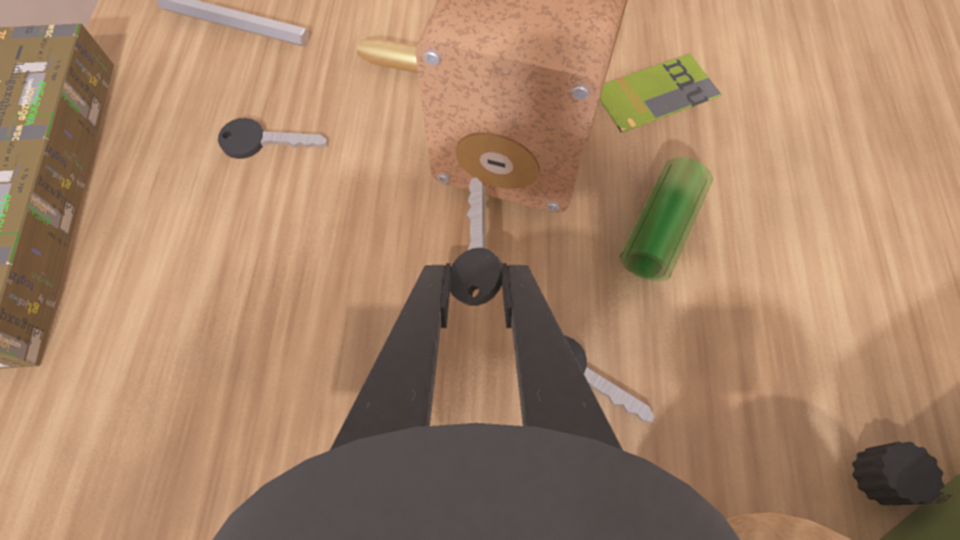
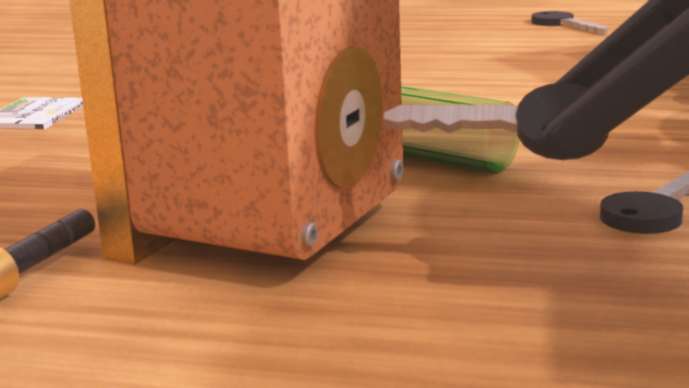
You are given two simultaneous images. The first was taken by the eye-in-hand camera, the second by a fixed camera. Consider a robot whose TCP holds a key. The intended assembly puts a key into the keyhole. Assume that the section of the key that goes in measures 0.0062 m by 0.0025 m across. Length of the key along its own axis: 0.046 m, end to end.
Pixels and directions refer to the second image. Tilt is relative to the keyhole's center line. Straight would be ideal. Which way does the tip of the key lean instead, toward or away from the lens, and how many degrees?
Toward the lens, 16.0°
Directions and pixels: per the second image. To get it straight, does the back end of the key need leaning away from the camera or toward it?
Toward the camera
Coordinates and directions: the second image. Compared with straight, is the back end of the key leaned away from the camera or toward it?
Away from the camera
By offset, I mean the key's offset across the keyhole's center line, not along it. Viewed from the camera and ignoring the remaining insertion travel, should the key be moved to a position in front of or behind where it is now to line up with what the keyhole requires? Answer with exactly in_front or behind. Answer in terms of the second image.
behind
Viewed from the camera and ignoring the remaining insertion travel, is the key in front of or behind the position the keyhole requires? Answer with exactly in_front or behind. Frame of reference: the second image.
in_front
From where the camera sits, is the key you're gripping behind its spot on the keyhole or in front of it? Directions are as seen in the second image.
In front
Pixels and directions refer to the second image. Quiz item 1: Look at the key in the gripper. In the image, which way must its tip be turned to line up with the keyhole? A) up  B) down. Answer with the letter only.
A
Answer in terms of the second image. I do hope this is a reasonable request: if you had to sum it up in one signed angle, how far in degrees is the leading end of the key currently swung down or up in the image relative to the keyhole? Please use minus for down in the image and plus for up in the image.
-5.2°
